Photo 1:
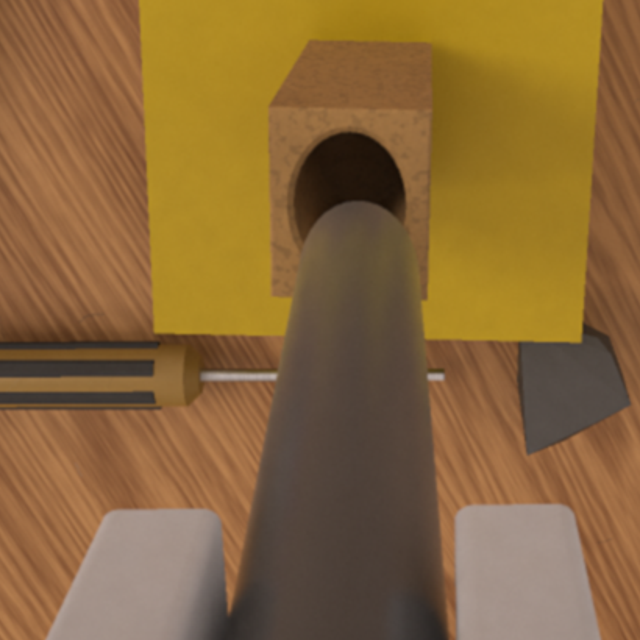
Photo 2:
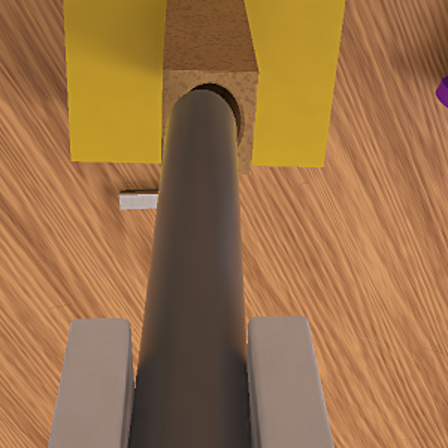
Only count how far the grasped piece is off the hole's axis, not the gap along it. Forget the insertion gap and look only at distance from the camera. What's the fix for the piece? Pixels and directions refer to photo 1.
Move it toward the camera.
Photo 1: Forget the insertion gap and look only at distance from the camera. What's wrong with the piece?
Too far from the camera.
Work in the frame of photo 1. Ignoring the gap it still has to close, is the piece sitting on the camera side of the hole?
No
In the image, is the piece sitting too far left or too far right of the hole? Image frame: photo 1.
Right
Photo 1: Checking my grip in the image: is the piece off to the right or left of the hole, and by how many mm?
Right, 3.2 mm
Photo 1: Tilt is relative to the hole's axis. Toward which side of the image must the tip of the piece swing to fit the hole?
Right
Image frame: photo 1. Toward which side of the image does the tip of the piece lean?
Left
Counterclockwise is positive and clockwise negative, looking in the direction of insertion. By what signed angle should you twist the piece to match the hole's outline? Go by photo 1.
-2.3°
